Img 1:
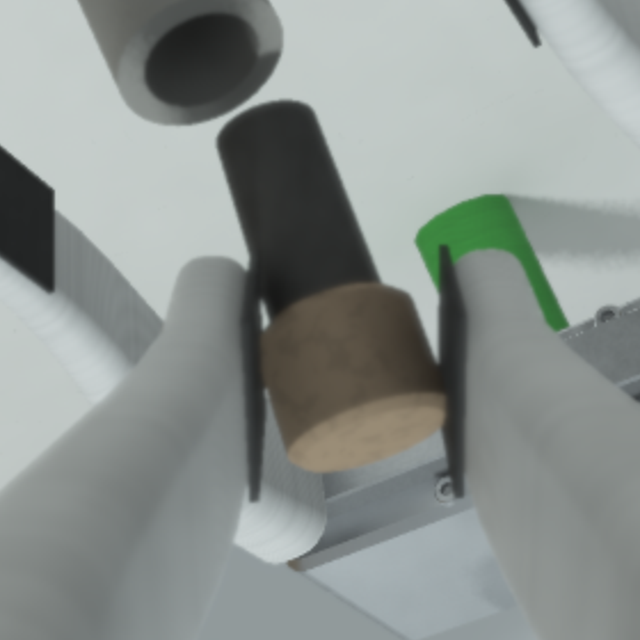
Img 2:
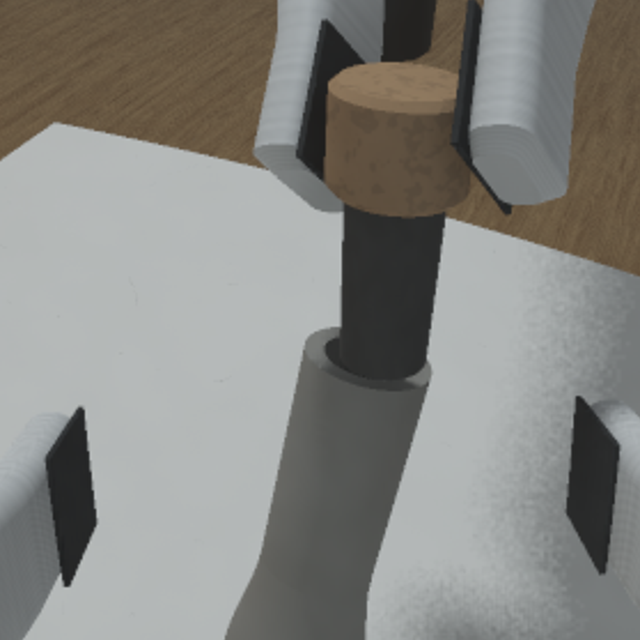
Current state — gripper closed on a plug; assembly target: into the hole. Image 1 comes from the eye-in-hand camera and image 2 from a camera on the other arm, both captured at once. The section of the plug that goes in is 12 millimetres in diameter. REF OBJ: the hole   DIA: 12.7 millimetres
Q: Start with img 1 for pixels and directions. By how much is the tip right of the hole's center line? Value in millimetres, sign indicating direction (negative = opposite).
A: 2.6

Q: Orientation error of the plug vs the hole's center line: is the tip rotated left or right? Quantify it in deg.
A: 7° right

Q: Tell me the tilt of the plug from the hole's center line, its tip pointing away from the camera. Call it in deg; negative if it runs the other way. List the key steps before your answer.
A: If it were straight, the plug would be seen about 51° from end-on
It's seen about 59° from end-on
Its back end leans 59 - 51 = 8° away from the camera, so its tip points towards the camera
=> -8

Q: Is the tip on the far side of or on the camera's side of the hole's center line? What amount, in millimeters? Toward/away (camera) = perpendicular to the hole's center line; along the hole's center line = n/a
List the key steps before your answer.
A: Img 1: tip at (266, 131), hole at (202, 61)
Img 2: tip at (383, 355), hole at (368, 357)
Let g be the gap along the axis, d the offset away from img 1's camera, and s the offset to the right in img 1
s ≈ 2.6 mm
In img 1 it looks 9.6 mm out along the axis: 0.73 g + 0.68 d - 0.01 s = 9.6
In img 2 it looks 0.6 mm out along the axis: 0.9 g - 0.44 d - 0.04 s = 0.6
Solving: g = 5.1 mm, d = 8.7 mm
=> 8.7 mm to the far side
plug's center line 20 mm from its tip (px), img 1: (322, 293)
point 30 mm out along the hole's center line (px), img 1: (313, 279)
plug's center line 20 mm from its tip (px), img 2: (394, 213)
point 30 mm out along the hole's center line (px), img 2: (419, 151)
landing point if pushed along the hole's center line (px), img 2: (374, 389)
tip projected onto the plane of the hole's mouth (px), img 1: (249, 99)

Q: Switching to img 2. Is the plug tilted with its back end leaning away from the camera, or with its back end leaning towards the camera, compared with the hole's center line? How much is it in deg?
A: 7° towards
